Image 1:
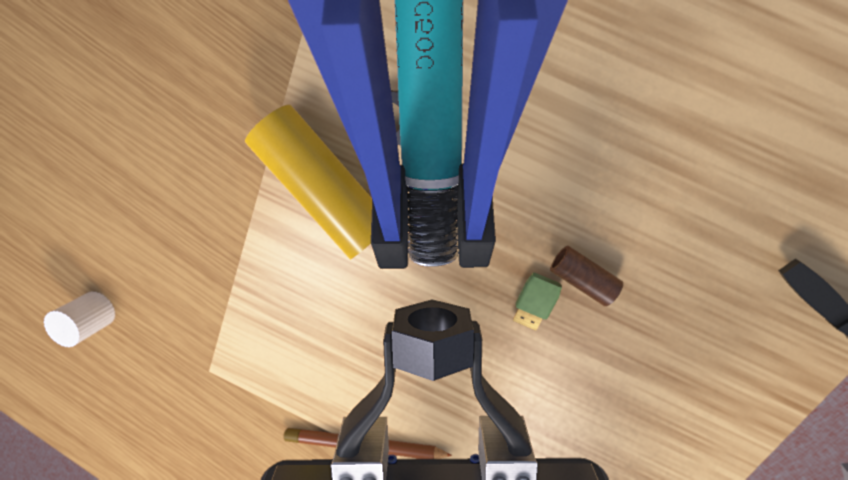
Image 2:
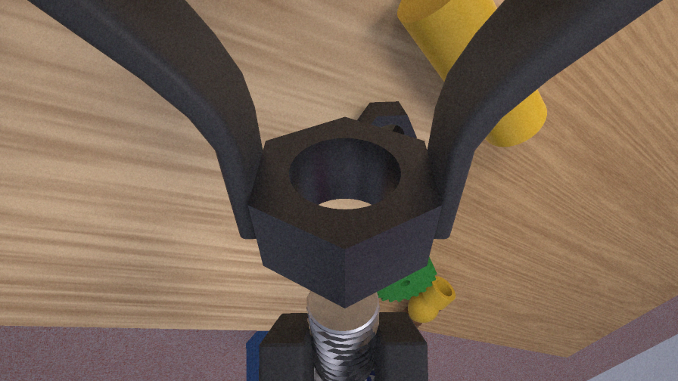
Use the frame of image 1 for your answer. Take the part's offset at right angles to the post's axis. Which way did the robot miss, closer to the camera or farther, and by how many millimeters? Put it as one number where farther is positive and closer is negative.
-1.7 mm

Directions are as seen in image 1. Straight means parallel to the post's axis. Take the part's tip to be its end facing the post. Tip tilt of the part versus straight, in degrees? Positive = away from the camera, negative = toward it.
+4°

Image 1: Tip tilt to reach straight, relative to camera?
4° toward the camera.

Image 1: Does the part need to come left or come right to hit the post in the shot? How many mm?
Right, 0.6 mm
